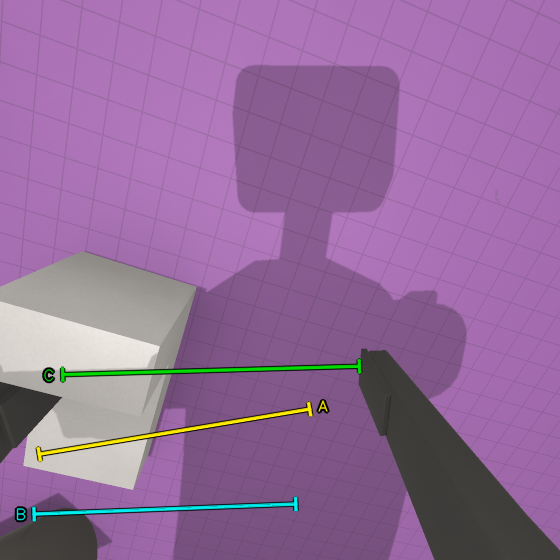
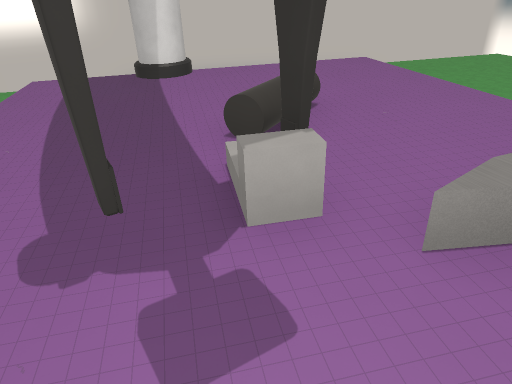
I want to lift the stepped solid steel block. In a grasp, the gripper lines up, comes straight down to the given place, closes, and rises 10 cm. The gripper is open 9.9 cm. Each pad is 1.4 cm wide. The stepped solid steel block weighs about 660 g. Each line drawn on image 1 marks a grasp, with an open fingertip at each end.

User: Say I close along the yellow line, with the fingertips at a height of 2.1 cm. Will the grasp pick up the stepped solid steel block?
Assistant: No.
